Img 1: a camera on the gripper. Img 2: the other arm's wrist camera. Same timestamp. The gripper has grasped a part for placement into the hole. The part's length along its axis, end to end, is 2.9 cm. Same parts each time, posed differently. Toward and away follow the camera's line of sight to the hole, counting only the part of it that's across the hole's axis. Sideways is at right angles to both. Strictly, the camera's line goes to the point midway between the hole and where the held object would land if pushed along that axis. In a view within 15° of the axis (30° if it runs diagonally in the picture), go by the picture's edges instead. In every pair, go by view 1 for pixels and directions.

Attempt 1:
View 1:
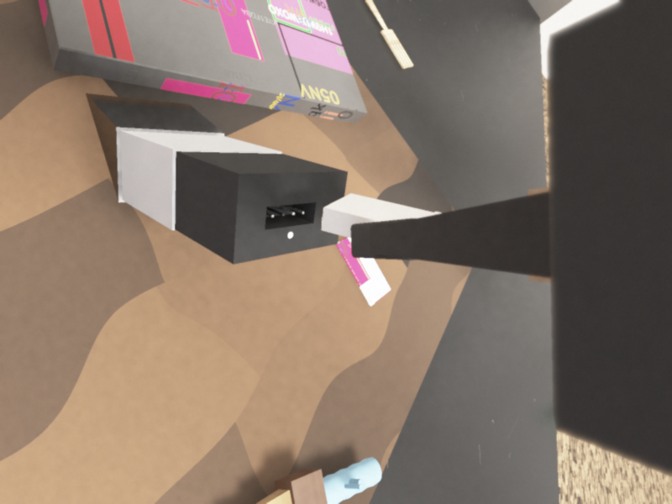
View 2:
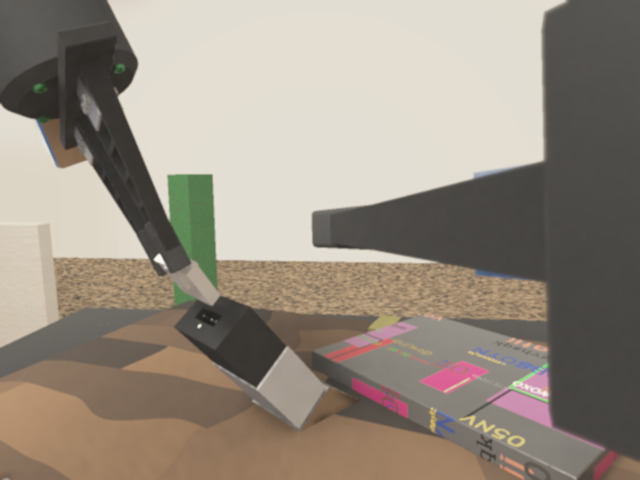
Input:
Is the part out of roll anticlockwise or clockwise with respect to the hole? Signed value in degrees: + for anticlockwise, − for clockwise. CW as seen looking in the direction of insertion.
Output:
4
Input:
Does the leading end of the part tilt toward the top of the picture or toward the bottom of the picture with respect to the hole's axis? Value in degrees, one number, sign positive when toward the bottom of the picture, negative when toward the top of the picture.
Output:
6
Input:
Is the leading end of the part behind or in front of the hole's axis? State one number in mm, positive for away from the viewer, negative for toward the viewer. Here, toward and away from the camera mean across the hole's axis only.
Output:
2.6

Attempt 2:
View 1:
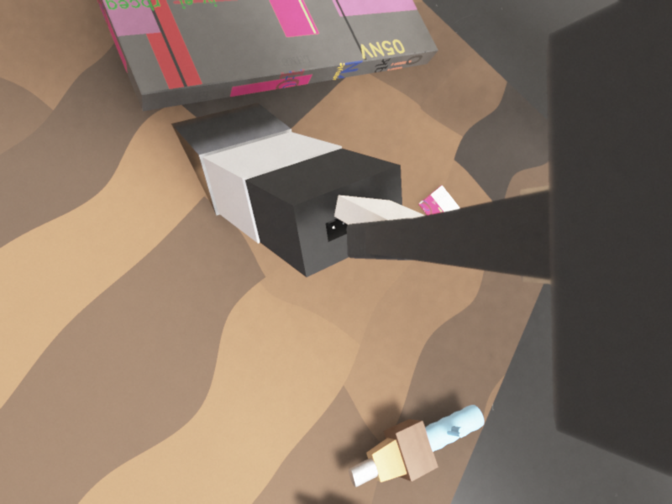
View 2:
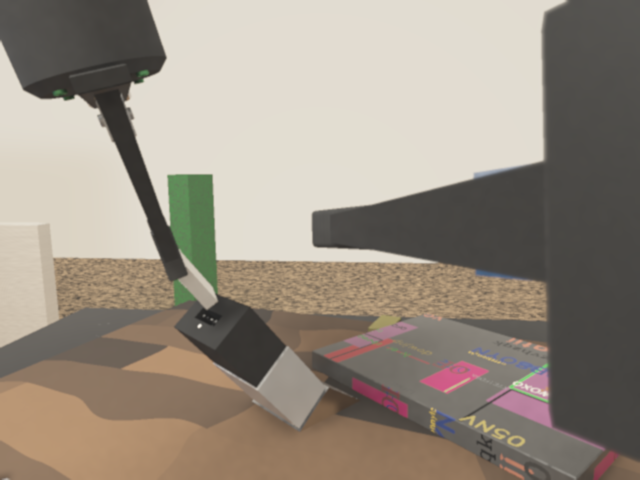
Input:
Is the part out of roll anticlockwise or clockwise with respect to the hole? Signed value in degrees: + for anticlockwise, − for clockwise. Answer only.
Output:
-22
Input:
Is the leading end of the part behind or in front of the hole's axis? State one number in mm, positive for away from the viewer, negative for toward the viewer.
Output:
-4.1

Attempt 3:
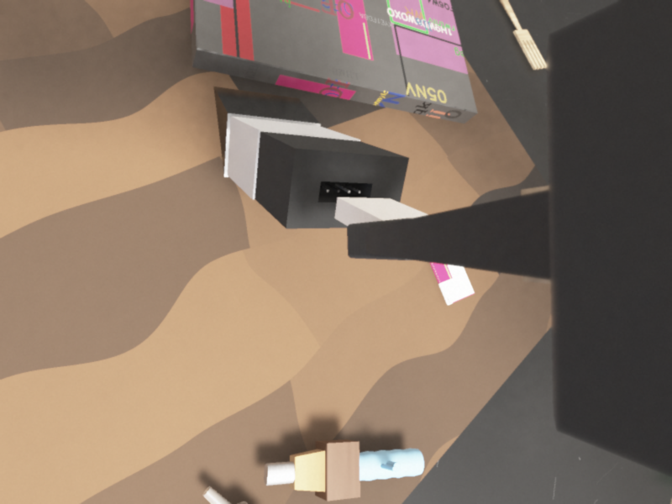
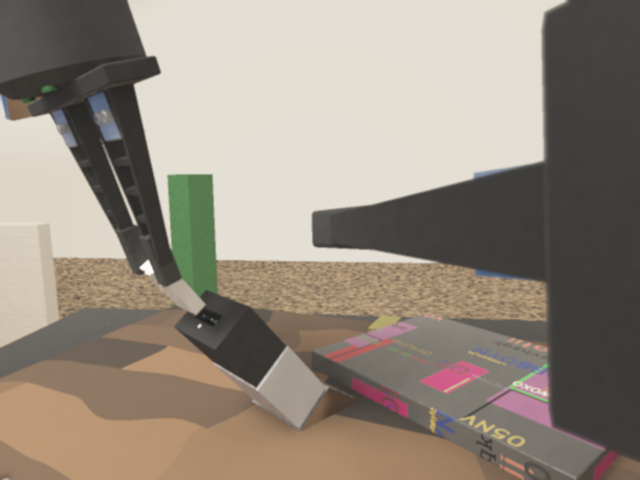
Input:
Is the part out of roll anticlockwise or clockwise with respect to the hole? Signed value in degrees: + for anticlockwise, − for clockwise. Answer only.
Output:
0
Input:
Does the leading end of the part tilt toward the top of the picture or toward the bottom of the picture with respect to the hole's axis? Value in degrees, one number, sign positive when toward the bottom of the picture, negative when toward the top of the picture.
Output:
2
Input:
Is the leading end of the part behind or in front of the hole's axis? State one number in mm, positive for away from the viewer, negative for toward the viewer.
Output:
0.9

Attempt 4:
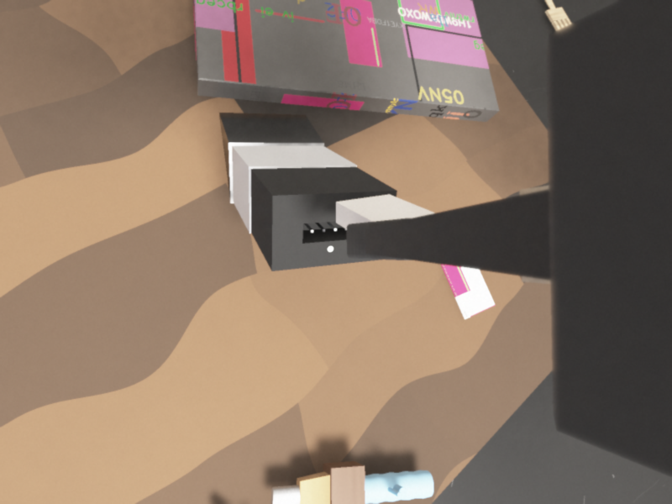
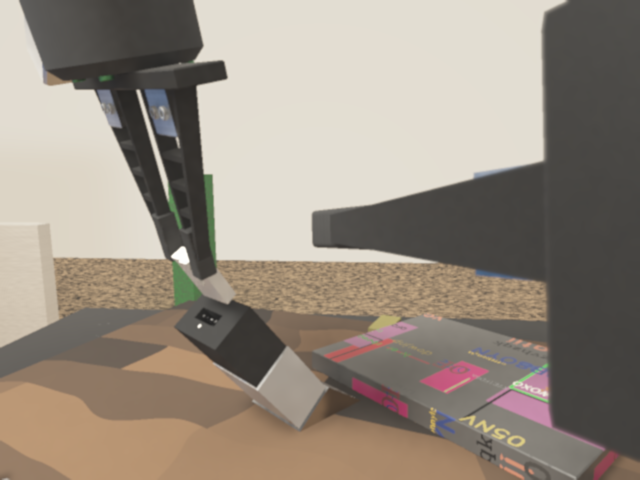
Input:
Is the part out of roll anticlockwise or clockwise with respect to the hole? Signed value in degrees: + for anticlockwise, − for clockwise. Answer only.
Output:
3
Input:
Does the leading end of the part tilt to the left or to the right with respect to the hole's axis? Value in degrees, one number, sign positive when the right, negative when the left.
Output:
-6
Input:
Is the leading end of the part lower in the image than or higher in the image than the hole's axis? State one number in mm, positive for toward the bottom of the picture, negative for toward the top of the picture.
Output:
-9.9

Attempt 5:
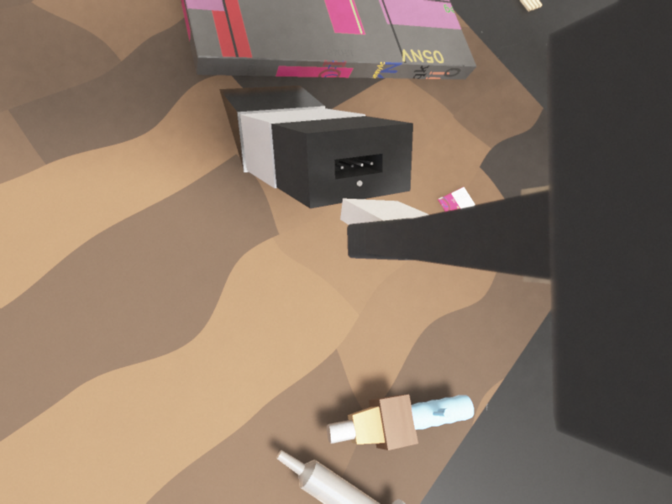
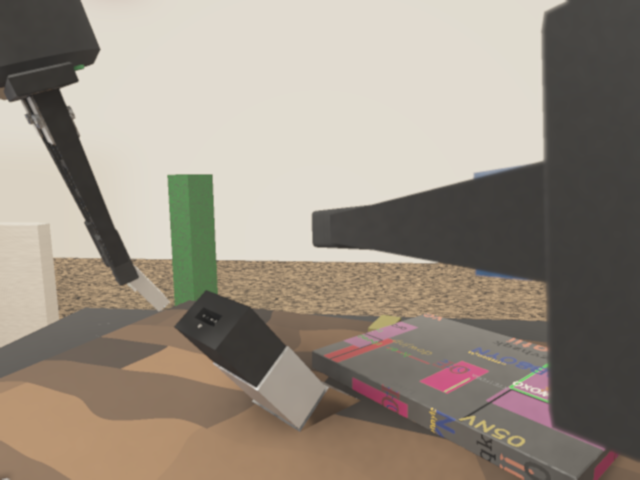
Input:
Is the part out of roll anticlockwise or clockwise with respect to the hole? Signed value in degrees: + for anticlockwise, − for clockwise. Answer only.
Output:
-10
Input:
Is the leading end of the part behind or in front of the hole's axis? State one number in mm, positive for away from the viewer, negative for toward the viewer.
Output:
-3.7
